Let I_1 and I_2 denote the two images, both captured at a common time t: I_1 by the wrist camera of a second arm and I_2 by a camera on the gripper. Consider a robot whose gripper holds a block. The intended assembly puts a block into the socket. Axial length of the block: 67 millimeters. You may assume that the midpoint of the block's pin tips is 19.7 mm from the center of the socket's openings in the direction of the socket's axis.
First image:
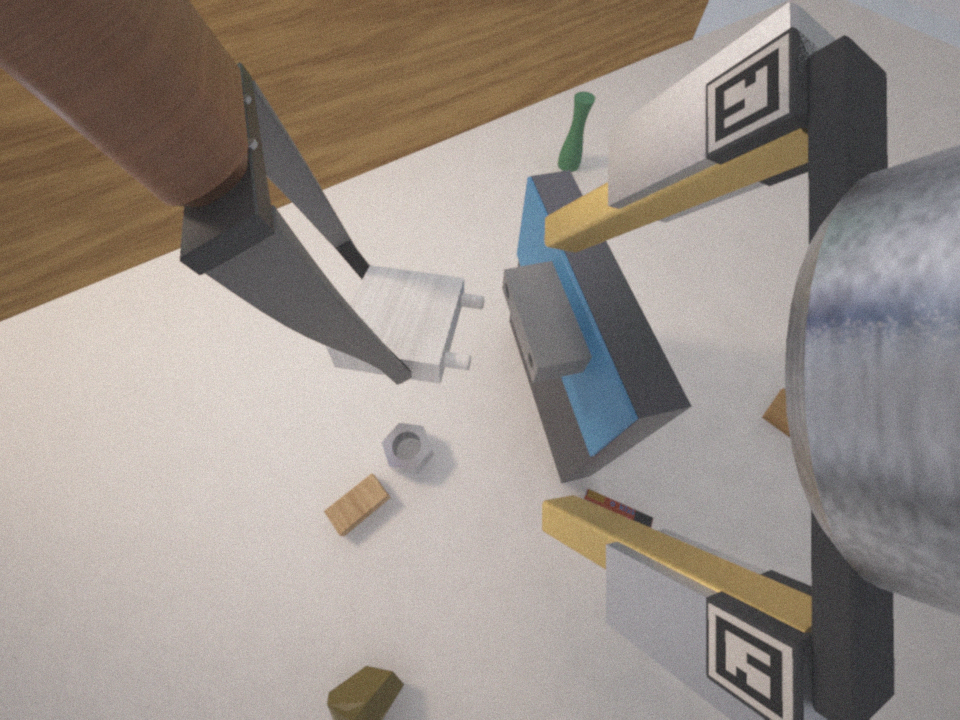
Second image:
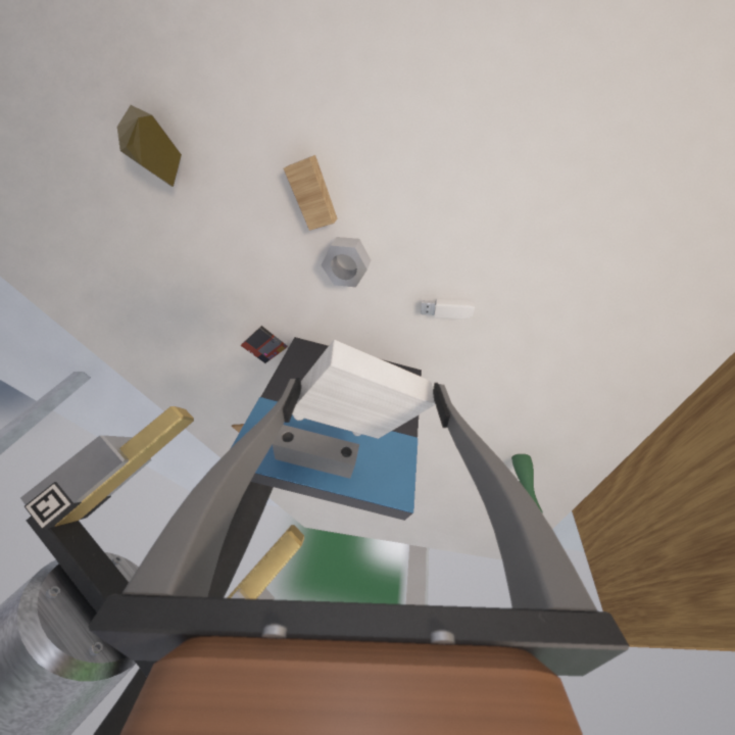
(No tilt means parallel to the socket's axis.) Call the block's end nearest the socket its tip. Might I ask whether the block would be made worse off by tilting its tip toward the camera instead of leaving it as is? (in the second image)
No
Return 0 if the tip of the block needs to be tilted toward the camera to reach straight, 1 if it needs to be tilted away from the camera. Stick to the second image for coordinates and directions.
0
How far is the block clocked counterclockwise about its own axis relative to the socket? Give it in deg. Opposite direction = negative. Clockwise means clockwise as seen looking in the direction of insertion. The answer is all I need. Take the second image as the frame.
+11
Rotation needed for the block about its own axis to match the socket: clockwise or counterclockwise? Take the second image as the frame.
clockwise
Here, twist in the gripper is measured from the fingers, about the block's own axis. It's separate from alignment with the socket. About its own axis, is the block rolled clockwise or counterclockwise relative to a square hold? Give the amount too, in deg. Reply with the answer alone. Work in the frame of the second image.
counterclockwise, 1 deg
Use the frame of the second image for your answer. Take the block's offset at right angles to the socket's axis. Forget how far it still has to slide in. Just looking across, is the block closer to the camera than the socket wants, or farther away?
farther away
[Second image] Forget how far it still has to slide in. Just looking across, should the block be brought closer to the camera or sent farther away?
closer
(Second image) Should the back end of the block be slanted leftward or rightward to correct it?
It should be slanted leftward.
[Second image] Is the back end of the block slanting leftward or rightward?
It slants rightward.
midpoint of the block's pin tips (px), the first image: (477, 331)
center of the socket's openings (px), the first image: (517, 324)
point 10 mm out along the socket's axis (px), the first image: (498, 328)
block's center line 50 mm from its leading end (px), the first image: (384, 317)
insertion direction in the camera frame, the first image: [0.97, -0.20, 0.11]
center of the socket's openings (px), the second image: (317, 444)
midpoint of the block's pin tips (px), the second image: (328, 423)
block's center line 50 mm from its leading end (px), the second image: (369, 389)
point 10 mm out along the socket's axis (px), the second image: (317, 437)
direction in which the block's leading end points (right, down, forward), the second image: [-0.54, 0.51, 0.67]
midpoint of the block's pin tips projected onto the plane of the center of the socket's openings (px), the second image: (326, 436)
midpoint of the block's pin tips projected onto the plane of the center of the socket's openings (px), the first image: (513, 323)
